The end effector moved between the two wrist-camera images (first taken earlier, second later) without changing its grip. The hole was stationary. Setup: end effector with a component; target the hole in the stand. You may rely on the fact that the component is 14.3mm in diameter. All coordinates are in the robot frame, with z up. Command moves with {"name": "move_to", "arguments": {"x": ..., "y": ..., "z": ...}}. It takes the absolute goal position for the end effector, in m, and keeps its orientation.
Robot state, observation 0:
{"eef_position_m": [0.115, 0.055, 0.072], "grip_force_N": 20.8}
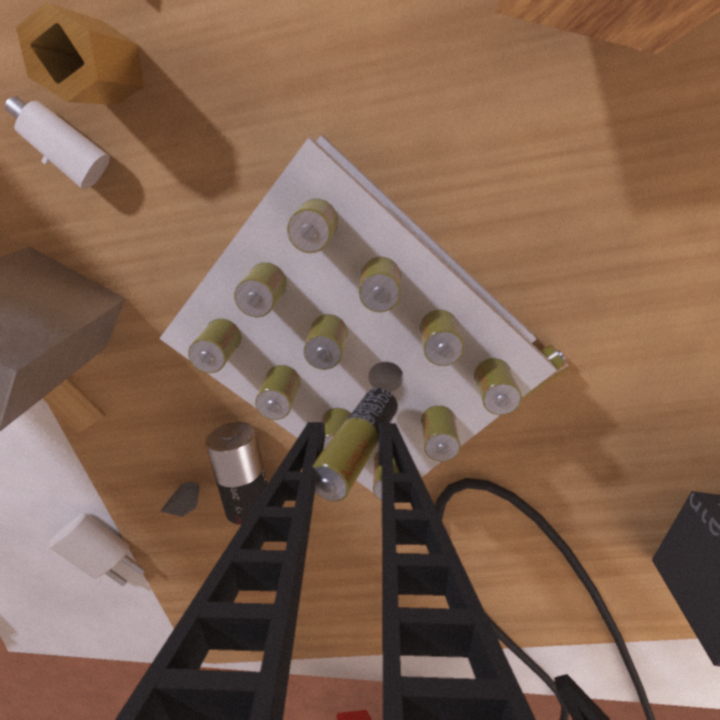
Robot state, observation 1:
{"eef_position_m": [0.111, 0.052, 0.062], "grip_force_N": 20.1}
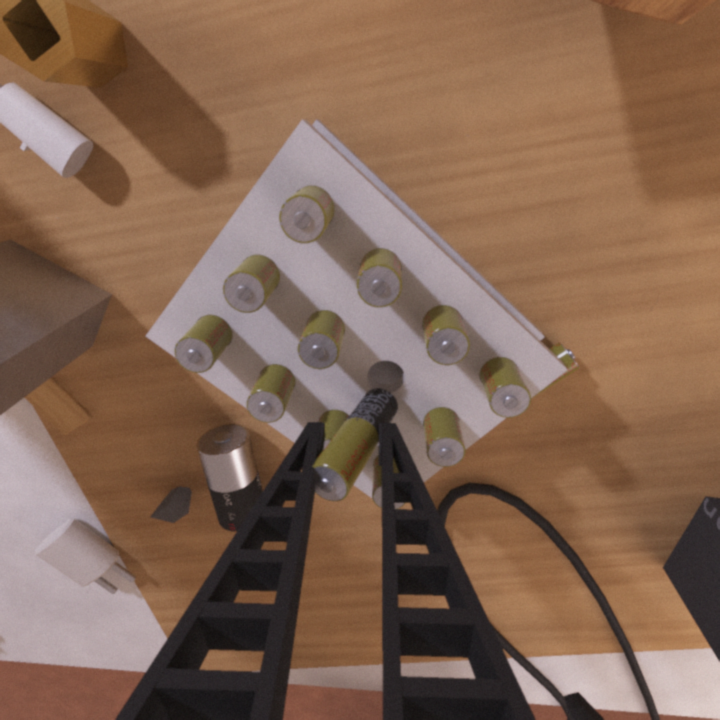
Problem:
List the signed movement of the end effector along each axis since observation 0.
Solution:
[-0.004, -0.003, -0.010]
